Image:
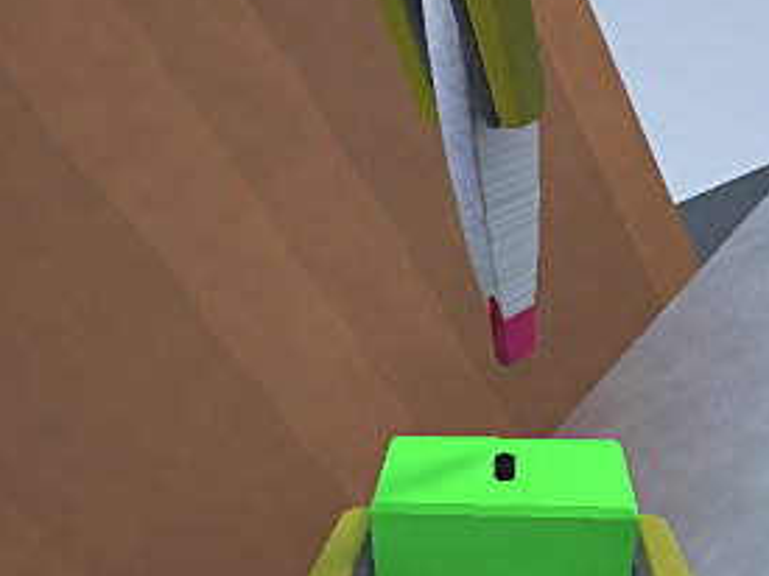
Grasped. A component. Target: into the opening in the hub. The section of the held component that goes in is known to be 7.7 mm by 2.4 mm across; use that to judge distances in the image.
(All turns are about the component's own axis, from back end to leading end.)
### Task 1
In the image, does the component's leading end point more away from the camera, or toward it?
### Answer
away
